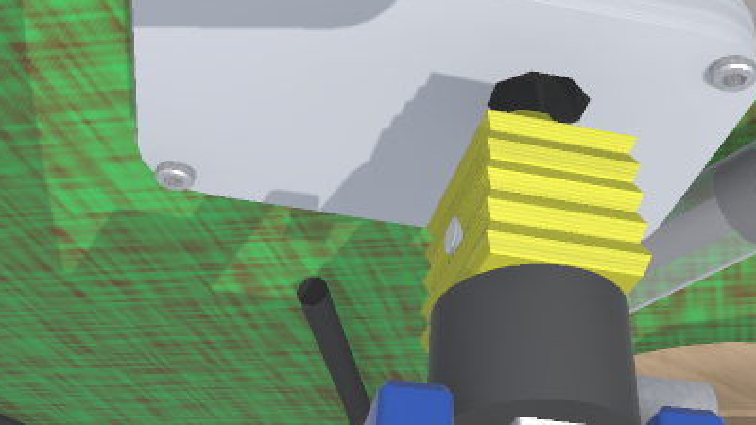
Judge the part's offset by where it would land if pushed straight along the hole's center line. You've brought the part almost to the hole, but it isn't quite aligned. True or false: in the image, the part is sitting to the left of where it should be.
True

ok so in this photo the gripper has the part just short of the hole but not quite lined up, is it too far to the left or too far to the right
too far to the left

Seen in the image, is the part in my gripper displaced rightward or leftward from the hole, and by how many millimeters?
Leftward, 1.9 mm

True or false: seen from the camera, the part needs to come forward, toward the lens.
False

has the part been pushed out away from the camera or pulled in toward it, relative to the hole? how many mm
pulled in toward the camera, 4.3 mm

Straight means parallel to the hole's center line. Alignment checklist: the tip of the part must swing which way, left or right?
right

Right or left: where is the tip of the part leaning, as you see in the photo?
left

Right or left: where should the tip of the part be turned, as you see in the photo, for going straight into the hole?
right
